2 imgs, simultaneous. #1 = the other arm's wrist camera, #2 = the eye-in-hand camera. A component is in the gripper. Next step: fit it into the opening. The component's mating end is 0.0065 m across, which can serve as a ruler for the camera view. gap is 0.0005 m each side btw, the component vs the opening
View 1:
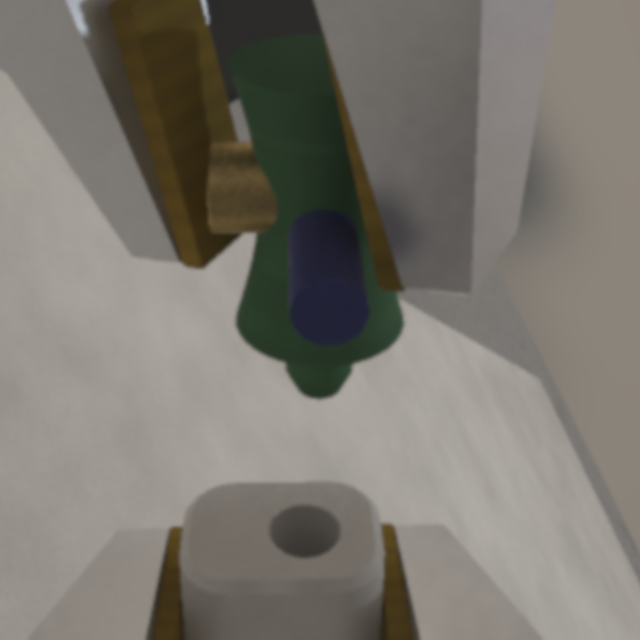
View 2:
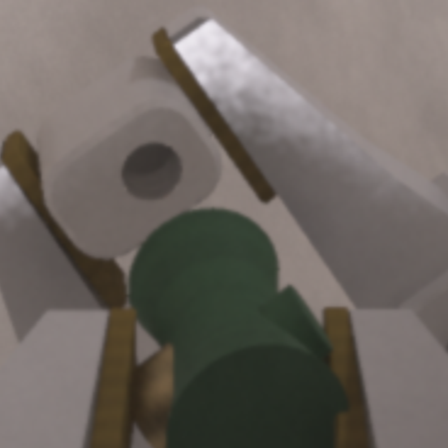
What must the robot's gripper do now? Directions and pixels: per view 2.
Shift the component 1 mm left and 1 mm closer to the camera. Then slide it straight in.
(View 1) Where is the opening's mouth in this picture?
[304, 529]
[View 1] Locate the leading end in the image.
[318, 385]
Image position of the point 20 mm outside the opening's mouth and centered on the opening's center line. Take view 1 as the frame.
[305, 367]
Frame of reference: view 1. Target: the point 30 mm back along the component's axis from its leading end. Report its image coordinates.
[321, 89]
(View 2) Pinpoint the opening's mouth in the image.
[152, 172]
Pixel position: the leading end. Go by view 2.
[191, 244]
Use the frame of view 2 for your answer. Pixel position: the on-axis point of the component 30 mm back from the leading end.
[252, 413]
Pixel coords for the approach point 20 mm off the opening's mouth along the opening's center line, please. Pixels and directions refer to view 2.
[179, 251]
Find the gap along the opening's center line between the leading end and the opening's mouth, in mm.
19 mm
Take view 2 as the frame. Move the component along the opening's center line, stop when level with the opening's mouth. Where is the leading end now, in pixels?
[165, 171]
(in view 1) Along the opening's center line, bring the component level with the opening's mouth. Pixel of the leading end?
[317, 536]
